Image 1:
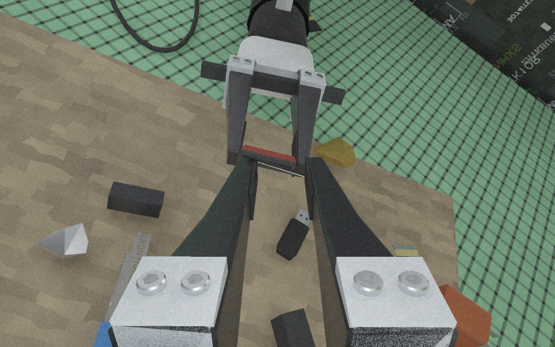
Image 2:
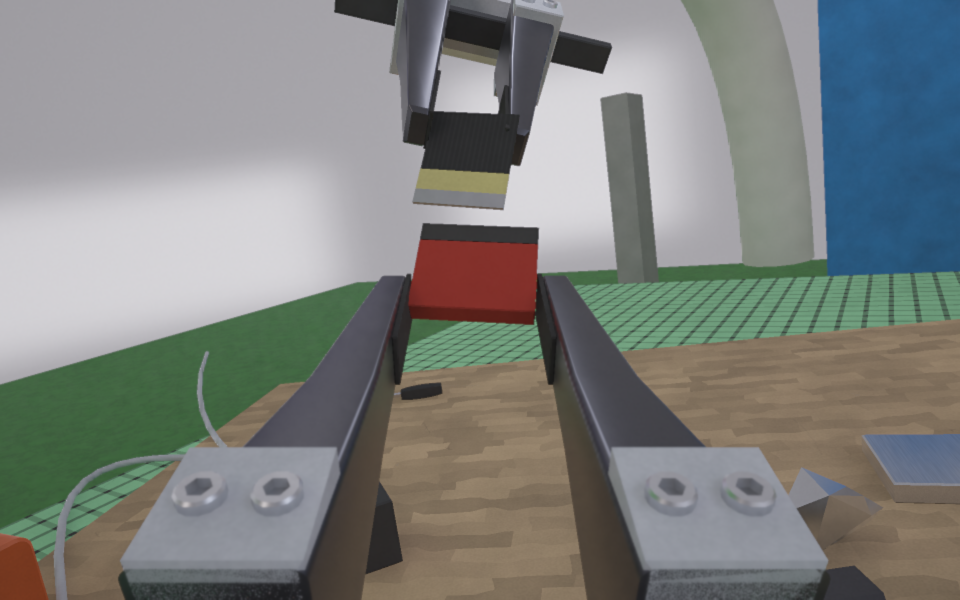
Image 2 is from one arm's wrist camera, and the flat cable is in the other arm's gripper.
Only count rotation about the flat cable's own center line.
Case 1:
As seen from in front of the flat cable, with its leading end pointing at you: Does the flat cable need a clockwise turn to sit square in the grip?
yes
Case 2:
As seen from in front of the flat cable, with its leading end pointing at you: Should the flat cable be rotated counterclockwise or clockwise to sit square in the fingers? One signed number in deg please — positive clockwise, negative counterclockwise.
18
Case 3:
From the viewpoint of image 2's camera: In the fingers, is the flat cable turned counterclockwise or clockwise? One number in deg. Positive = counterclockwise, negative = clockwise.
18
